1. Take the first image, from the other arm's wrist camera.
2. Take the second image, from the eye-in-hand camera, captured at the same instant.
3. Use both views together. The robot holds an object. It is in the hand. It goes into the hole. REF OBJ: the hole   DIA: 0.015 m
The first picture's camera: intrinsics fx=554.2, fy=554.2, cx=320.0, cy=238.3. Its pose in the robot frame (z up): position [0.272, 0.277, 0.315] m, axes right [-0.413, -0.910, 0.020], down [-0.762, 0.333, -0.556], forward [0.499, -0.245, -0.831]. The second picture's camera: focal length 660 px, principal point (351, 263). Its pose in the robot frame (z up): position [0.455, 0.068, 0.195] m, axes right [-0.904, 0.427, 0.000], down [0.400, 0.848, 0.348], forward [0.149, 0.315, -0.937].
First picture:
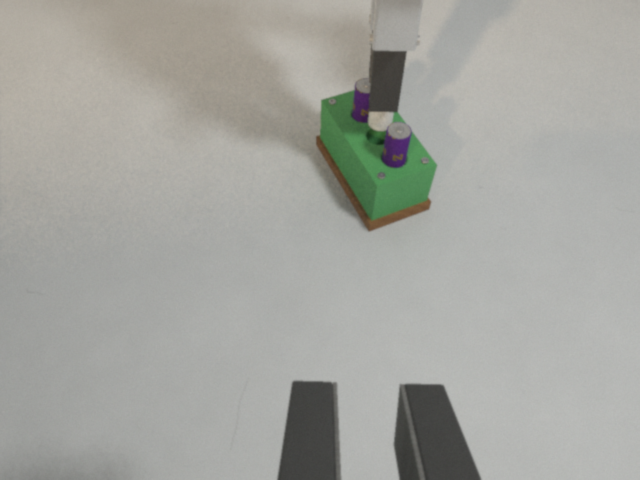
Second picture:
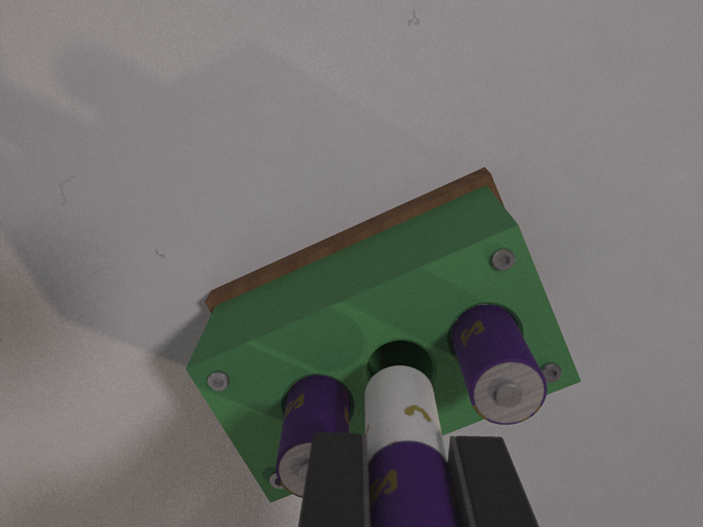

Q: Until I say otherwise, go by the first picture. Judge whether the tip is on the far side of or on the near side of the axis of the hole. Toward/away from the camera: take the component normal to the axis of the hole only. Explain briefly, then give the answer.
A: The first picture: tip at (380, 123), hole at (378, 135)
The second picture: tip at (399, 394), hole at (399, 372)
Let g be the gap along the axis, d the offset away from the first picture's camera, and s the offset to the right in the first picture
s ≈ -0.1 mm
In the first picture it looks 7.3 mm out along the axis: 0.71 g + 0.71 d = 7.3
In the second picture it looks -0.8 mm across the axis (right is positive): -0.96 d + 0.29 s = -0.8
Solving: g = 9.5 mm, d = 0.8 mm
Answer: far side
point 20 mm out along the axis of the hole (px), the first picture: (381, 110)
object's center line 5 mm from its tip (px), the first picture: (380, 116)
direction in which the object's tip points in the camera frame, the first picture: [-0.02, 0.57, 0.82]
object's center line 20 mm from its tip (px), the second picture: (405, 454)
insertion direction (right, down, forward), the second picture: [0.00, -0.35, 0.94]
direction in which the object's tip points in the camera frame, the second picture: [0.01, -0.35, 0.94]
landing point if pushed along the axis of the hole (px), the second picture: (396, 372)
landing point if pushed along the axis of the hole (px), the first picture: (378, 134)
